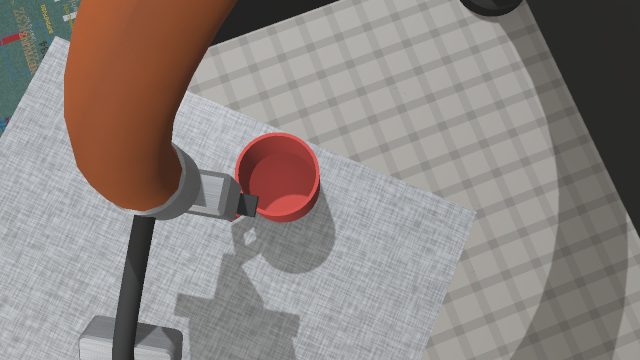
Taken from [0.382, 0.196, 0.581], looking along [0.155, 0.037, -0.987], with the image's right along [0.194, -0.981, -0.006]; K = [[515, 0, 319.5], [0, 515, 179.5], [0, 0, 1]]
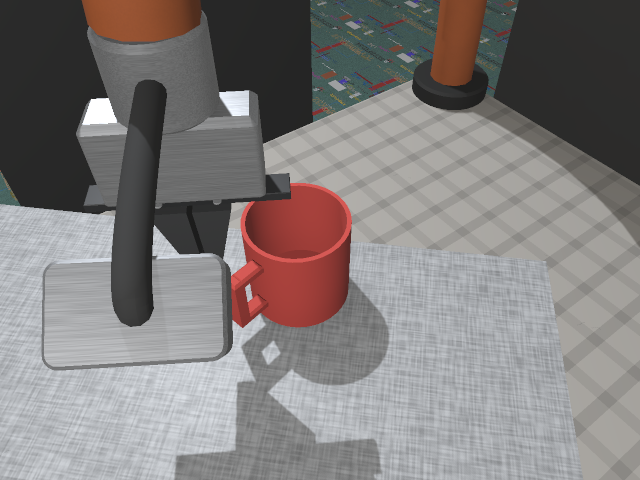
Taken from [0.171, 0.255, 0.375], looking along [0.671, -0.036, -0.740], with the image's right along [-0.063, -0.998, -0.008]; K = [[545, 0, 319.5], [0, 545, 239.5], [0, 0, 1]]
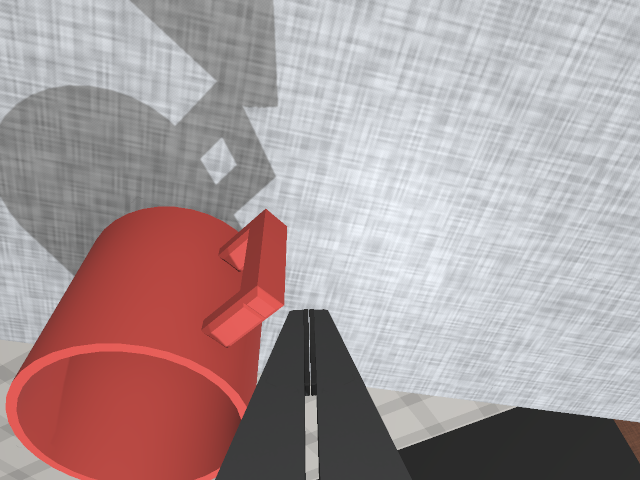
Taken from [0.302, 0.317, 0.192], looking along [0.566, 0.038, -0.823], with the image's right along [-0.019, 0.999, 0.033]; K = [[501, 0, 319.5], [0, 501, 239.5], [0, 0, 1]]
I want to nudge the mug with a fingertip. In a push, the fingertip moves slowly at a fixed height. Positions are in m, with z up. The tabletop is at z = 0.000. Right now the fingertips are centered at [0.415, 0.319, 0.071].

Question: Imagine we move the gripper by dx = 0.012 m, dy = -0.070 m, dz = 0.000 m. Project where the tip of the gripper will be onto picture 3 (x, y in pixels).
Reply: [100, 343]

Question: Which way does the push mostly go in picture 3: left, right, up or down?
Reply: left

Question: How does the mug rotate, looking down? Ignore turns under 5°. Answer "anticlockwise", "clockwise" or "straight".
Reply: anticlockwise

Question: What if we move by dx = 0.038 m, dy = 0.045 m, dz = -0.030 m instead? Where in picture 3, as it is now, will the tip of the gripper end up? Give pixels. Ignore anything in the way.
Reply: [413, 330]

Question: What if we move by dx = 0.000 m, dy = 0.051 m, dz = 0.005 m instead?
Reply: [466, 324]

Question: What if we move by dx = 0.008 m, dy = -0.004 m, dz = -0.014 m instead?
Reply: [297, 304]

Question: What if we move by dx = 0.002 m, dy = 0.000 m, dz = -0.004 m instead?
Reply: [308, 311]
